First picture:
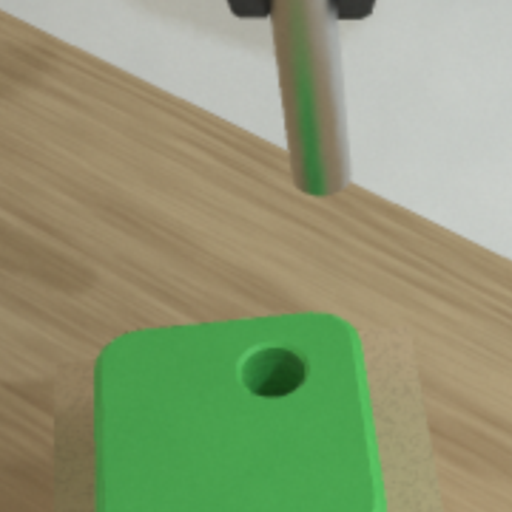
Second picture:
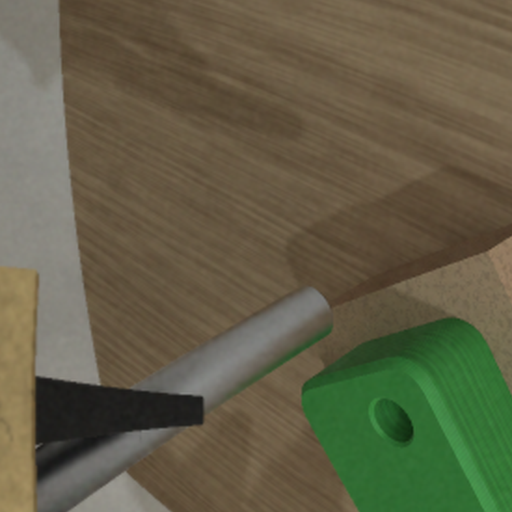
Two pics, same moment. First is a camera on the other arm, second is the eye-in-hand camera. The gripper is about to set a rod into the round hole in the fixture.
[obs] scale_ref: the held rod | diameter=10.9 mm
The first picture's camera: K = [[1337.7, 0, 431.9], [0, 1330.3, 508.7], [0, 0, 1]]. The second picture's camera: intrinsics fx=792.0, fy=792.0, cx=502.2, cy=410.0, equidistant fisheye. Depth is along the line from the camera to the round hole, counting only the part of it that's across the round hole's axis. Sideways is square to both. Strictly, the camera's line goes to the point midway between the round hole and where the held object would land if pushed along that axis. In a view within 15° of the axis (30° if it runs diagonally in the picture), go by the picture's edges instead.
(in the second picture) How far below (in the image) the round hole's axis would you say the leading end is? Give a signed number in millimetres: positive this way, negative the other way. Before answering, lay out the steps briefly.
Leading end at [317, 308], round hole at [391, 422]
Gap along the axis ≈ 13.3 mm
Pushed straight in, it lands at [362, 281]
Its miss has a component of 131.7 px up in the image
Scale that way ≈ 4.7 px/mm
Offset = 131.7 / 4.7 = 28.0 mm
=> -28.0
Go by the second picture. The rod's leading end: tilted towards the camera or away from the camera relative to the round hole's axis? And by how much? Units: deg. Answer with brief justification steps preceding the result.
Leading end at [317, 308]
50 mm back along its center line: [105, 443]
If it were straight, that would be at [108, 443]
The difference has a component of 2.5 px away from the camera
At about 2.17 px/mm, that's 2.5 / 2.17 = 1.2 mm
Its rear end leans asin(1.2 / 50) = 1° that way, so its leading end points towards the camera
=> towards, 1 degree
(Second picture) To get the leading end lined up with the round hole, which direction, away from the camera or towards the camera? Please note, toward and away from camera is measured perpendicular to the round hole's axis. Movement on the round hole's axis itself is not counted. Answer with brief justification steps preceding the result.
The second picture: leading end at [317, 308], round hole at [391, 422]
The first picture: leading end at [322, 180], round hole at [272, 369]
Let g be the gap along the axis, d the offset away from the second picture's camera, and s the offset downward in the second picture
s ≈ -28.1 mm
In the second picture it looks -2.7 mm out along the axis: 0.8 g + 0.6 d + 0.06 s = -2.7
In the first picture it looks 13.7 mm across the axis (right is positive): -0.98 d + 0.19 s = 13.7
Solving: g = 13.3 mm, d = -19.4 mm
=> away
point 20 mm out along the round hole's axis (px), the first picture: [261, 292]
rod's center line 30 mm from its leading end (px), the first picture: [307, 42]
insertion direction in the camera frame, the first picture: [-0.01, 0.54, 0.84]
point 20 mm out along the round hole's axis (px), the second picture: [331, 471]
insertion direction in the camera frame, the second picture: [0.53, -0.49, 0.69]
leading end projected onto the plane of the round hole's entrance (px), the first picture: [326, 232]
